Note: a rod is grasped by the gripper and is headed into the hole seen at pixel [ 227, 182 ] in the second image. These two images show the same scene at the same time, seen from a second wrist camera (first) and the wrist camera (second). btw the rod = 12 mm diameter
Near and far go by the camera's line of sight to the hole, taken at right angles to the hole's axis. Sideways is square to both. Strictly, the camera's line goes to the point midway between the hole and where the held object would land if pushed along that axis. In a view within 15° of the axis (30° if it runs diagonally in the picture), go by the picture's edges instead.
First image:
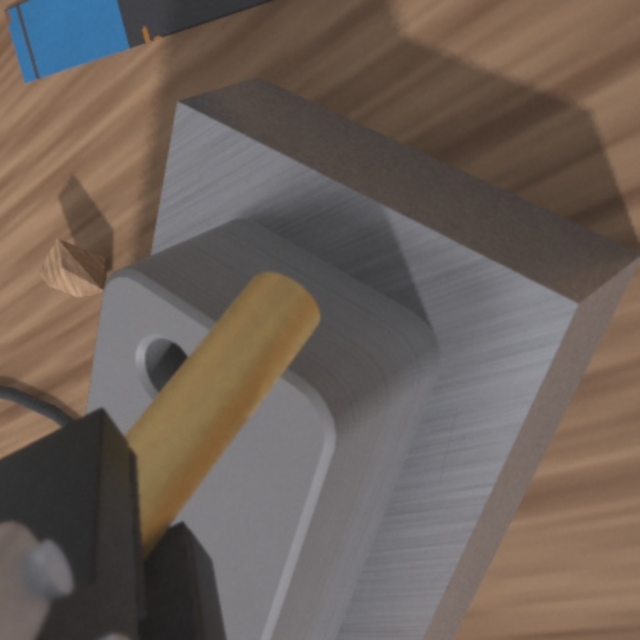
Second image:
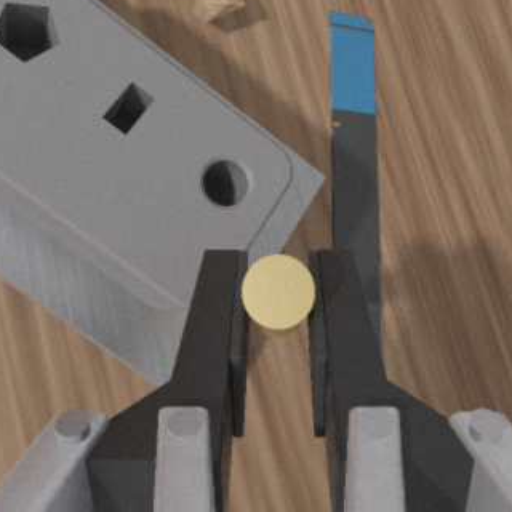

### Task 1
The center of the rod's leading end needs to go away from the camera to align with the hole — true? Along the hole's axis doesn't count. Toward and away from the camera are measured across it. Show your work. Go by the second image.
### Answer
The second image: tip at (278, 313), hole at (227, 182)
The first image: tip at (284, 302), hole at (166, 374)
Let g be the gap along the axis, d the offset away from the second image's camera, and s the offset downward in the second image
s ≈ 37.6 mm
In the second image it looks -8.0 mm out along the axis: 0.35 g + 0.9 d - 0.28 s = -8.0
In the first image it looks -20.9 mm out along the axis: 0.77 g - 0.01 d - 0.64 s = -20.9
Solving: g = 4.1 mm, d = 1.2 mm
Final answer: no
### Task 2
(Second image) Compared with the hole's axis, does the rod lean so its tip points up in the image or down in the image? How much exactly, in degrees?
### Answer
9° down
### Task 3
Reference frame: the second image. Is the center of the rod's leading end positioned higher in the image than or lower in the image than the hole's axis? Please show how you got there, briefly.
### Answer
Tip at (278, 313), hole at (227, 182)
Gap along the axis ≈ 3.8 mm
Pushed straight in, it lands at (273, 313)
Its miss has a component of 139.4 px down in the image
Scale that way ≈ 3.7 px/mm
Offset = 139.4 / 3.7 = 37.7 mm
Final answer: lower
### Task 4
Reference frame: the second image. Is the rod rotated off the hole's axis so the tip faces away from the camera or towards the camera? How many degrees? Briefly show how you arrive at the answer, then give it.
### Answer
Tip at (278, 313)
50 mm back along its center line: (278, 299)
If it were straight, that would be at (370, 309)
The difference has a component of 76.9 px towards the camera
At about 4.71 px/mm, that's 76.9 / 4.71 = 16.3 mm
Its back end leans asin(16.3 / 50) = 19° that way, so its tip points away from the camera
Final answer: 19° away
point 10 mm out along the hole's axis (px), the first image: (127, 395)
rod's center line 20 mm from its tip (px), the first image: (213, 393)
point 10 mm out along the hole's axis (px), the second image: (238, 174)
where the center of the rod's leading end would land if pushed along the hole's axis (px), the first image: (299, 294)
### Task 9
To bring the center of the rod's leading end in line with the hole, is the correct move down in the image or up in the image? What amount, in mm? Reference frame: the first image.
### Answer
1.0 mm down
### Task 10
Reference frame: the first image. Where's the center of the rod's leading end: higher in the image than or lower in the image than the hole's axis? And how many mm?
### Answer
1.0 mm higher
